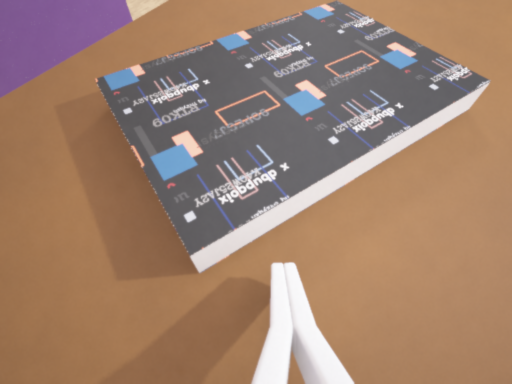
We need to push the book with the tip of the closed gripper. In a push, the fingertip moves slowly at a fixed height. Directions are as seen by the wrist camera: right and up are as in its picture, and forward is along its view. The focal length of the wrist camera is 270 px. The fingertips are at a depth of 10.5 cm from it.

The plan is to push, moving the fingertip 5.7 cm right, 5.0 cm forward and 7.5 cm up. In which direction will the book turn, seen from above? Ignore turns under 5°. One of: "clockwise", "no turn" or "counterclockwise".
counterclockwise

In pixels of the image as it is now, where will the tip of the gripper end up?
(373, 117)

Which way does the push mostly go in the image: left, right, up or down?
up

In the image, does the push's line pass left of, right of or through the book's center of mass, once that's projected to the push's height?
Right of it
